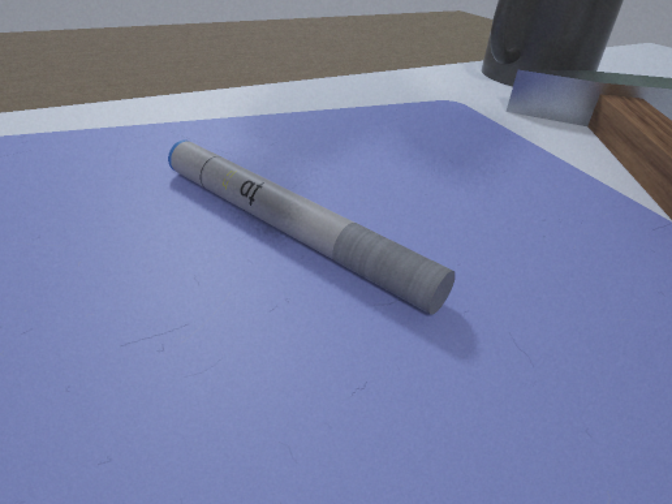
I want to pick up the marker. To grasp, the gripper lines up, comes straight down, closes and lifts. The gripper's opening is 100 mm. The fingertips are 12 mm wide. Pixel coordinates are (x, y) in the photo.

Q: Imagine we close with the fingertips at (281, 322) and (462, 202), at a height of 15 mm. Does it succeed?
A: No.
